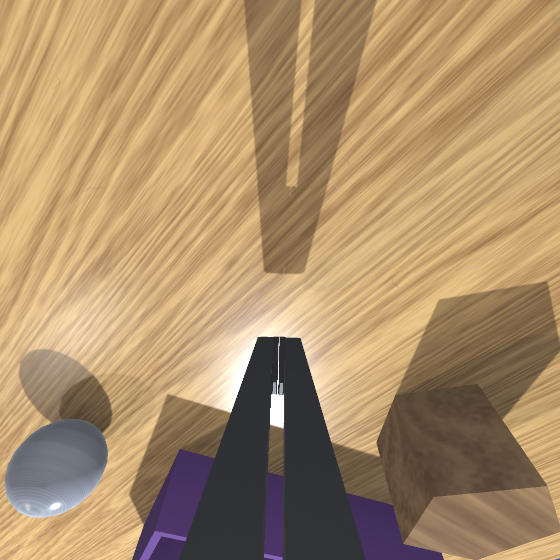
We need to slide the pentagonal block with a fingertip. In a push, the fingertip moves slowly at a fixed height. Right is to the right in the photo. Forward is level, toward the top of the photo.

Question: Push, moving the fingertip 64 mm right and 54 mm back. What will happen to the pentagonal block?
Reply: It slides along with almost no turn.

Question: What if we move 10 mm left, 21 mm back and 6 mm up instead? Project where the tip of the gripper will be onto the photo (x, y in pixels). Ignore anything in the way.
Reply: [253, 396]

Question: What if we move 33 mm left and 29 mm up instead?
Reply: [160, 411]

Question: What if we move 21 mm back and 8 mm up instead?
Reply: [278, 399]
